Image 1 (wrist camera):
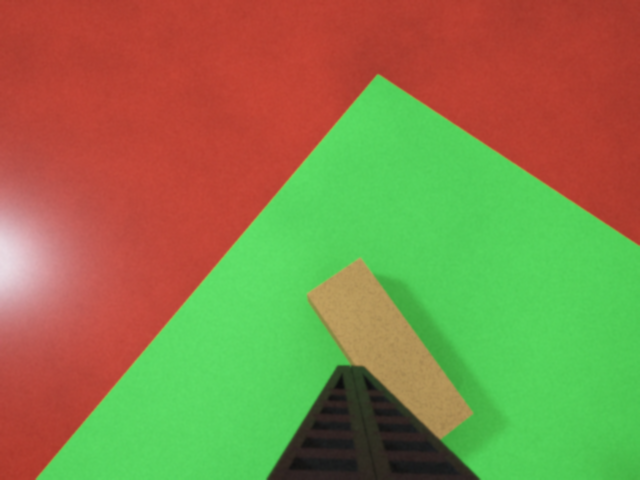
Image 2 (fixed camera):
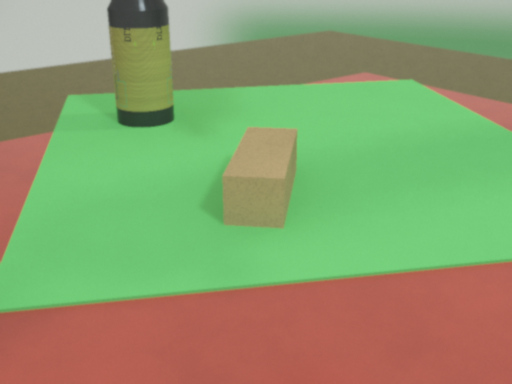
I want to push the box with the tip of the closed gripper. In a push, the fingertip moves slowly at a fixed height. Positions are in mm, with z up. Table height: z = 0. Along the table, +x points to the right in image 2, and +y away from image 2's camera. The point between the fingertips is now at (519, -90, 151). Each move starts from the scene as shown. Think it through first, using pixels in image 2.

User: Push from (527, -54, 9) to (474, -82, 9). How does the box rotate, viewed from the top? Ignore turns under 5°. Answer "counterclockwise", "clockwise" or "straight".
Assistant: Center of mass: (263, 172)
Path: (319, 168) to (243, 183)
Looking along the push, its line passes 4 mm right of the center of mass.
The fingertip meets that side 36° from head-on, so it slides along it, and the force ends up right of the center of mass.
That turns it counterclockwise.
Answer: counterclockwise

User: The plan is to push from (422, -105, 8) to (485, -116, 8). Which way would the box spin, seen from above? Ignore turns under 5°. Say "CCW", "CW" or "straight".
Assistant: Center of mass: (263, 172)
Path: (158, 198) to (259, 205)
Looking along the push, its line passes 37 mm right of the center of mass.
Pushing on the right turns it counterclockwise.
Answer: CCW

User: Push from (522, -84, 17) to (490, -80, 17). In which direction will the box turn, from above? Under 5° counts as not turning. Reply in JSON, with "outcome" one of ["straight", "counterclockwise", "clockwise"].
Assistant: Center of mass: (263, 172)
Path: (316, 173) to (266, 171)
The line of the push goes through the center of mass.
That leaves almost no lever to turn it.
Answer: {"outcome": "straight"}

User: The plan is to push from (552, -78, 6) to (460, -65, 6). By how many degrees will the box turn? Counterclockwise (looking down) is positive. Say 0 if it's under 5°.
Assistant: Center of mass: (263, 172)
Path: (360, 184) to (222, 178)
Looking along the push, its line passes 11 mm right of the center of mass.
Pushing on the right turns it counterclockwise.
Answer: 51
